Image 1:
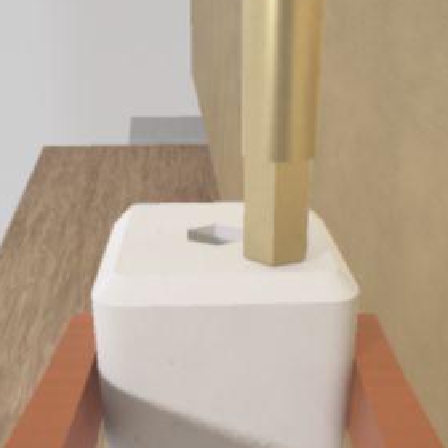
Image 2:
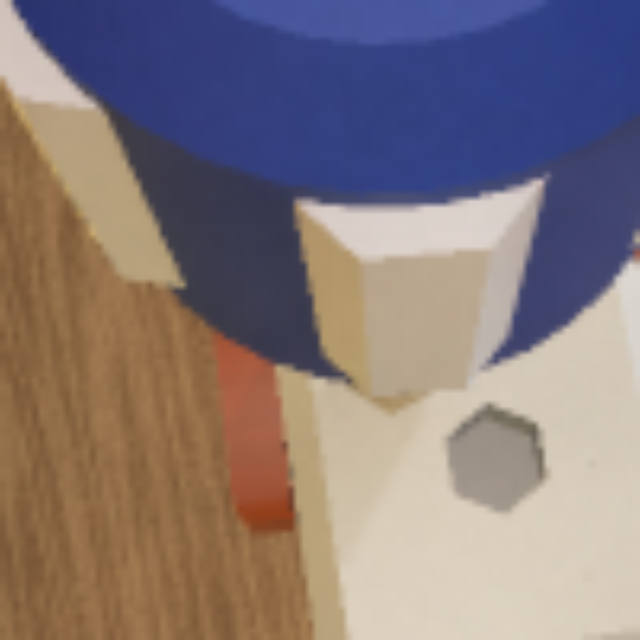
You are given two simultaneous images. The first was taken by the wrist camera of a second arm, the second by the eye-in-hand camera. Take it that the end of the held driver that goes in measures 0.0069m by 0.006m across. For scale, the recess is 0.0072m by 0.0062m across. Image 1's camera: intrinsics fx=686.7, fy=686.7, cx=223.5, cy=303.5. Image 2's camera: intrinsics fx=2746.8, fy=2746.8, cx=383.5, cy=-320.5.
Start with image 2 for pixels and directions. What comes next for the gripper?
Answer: Turn the held driver 12° counterclockwise, as seen from its rear end. Shift the held driver 6.7 mm right and 6.1 mm toward the bottom of the picture. Then push it straight in.
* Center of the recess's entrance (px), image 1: (216, 234)
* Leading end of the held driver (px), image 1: (275, 255)
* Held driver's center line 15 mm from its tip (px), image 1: (280, 97)
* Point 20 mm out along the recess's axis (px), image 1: (214, 34)
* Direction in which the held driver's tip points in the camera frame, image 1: [0.00, 0.91, 0.42]
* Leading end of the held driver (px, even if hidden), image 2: (393, 362)
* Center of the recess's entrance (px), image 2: (496, 458)
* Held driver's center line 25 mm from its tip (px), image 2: (392, 303)
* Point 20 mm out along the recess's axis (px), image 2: (507, 423)
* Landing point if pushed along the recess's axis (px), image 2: (393, 362)
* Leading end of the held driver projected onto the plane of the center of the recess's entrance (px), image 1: (275, 257)
